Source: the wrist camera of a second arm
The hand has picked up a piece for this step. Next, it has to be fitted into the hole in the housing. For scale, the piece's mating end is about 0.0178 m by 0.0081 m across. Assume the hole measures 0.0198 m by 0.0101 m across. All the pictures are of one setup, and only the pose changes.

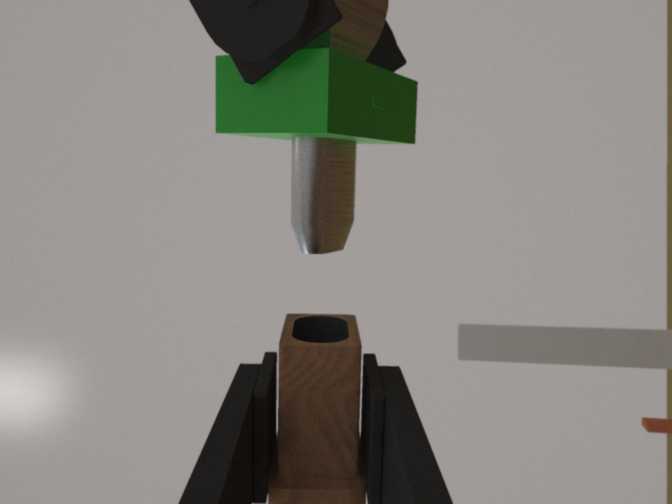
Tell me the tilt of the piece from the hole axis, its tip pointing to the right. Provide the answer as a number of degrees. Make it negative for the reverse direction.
0

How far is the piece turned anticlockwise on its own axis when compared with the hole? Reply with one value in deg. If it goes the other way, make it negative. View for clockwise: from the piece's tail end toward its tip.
-28

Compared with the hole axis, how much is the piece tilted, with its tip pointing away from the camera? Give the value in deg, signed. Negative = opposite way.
0

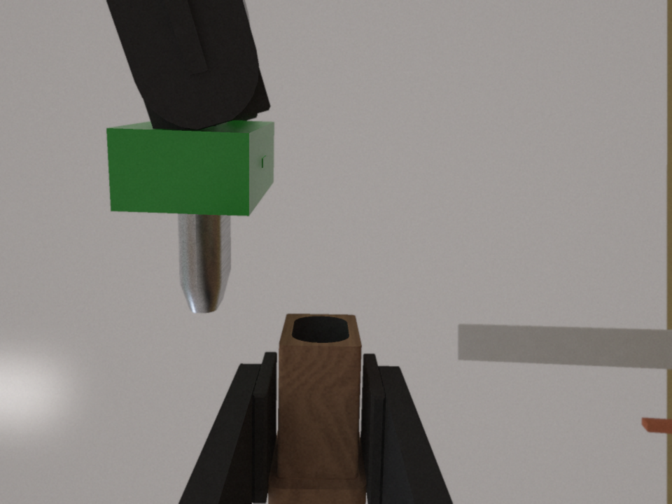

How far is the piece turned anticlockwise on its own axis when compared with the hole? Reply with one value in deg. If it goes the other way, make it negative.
-1

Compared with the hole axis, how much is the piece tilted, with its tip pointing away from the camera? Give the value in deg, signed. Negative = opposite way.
7

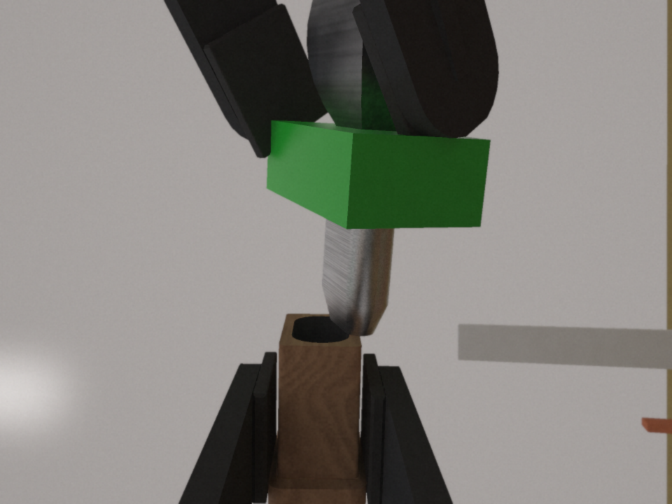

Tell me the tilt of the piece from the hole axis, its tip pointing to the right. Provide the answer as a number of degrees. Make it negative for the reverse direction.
-2

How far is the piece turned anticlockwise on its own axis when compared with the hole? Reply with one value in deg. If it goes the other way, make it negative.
21

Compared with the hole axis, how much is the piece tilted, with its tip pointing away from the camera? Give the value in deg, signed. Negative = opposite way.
6

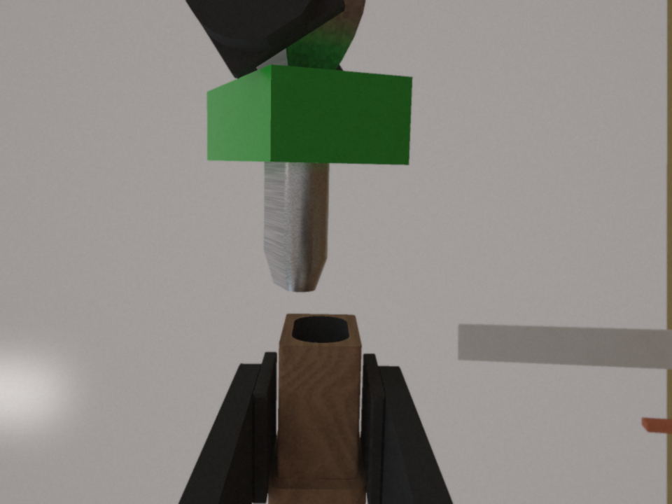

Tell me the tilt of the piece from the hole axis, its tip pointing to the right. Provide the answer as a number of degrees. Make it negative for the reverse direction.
0

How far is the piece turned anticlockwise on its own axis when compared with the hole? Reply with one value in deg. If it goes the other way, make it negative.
23

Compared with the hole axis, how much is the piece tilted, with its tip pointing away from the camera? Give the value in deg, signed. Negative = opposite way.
1

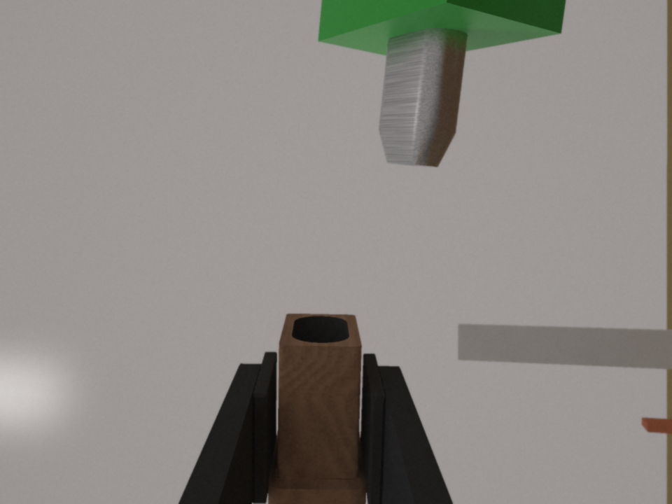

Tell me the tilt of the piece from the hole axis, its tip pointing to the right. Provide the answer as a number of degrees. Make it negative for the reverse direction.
-4

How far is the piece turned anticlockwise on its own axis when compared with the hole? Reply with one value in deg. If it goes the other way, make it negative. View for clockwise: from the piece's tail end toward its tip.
27

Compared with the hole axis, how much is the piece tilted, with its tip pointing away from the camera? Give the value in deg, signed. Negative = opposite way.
-1

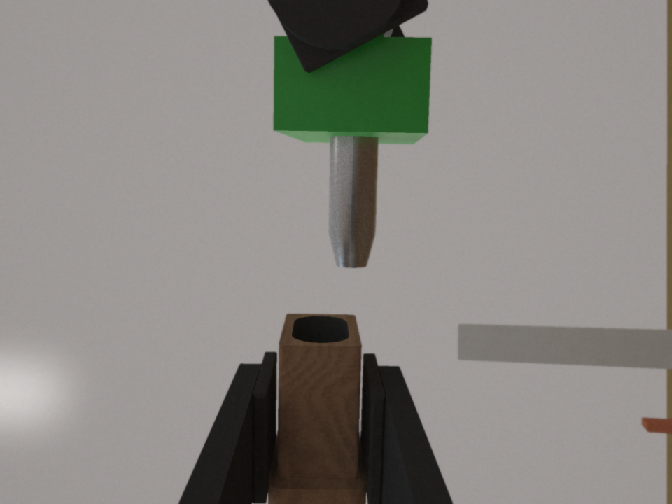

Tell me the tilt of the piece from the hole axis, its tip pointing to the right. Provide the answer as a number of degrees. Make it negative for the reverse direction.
0

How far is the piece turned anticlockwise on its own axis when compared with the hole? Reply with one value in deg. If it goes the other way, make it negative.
-5

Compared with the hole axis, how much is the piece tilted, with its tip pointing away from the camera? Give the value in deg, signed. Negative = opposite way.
0

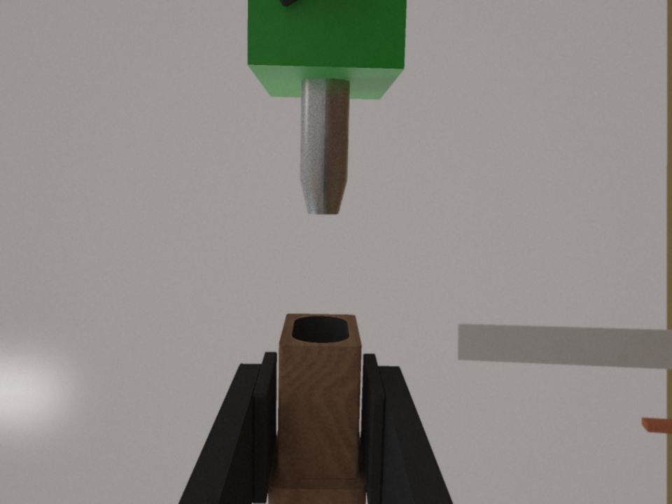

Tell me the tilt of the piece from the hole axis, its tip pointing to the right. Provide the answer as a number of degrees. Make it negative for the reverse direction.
0

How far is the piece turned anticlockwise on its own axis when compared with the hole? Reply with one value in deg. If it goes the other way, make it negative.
0

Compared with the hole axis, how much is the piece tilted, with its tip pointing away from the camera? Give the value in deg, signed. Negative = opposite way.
0

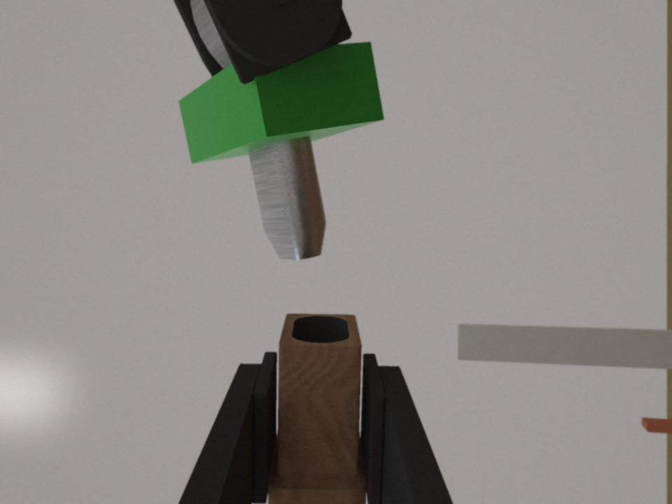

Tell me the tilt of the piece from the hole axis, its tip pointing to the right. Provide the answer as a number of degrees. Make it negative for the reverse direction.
12

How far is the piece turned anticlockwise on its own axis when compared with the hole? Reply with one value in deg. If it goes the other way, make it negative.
29

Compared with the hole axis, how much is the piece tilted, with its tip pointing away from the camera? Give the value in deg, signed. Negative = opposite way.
-1
